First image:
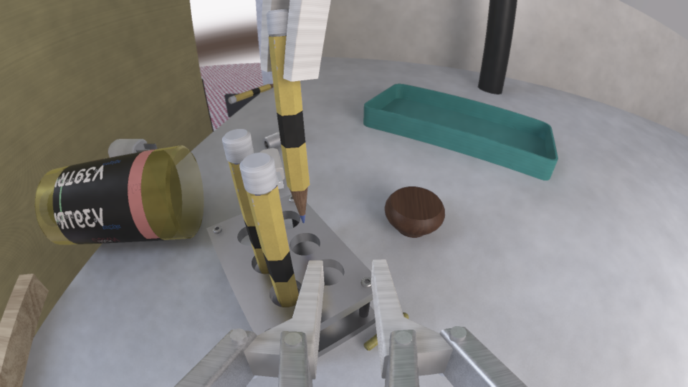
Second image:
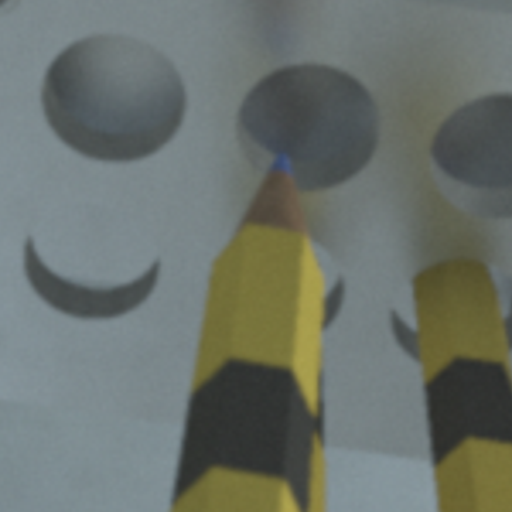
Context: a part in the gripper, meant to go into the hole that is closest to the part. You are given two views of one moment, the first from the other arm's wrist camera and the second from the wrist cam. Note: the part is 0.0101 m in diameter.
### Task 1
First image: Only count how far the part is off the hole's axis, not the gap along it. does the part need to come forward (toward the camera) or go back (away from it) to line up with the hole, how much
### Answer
forward, 3.8 mm
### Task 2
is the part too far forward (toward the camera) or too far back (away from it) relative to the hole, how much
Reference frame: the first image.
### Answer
too far back, 3.8 mm
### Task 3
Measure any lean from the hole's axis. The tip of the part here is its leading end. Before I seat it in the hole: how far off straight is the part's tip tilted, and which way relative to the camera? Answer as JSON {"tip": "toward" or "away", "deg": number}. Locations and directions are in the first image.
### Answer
{"tip": "toward", "deg": 3.1}
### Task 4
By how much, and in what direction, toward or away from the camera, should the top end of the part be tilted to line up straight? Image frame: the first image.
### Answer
3.1° toward the camera
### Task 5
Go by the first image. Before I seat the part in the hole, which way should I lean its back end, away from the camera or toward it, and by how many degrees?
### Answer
Toward the camera, by 3.1 degrees.
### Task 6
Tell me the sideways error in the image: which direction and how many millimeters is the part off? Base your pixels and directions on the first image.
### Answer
Right, 0.7 mm
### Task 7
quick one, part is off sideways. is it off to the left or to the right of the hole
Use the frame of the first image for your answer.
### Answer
to the right
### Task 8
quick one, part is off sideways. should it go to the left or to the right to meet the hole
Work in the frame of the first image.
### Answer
to the left
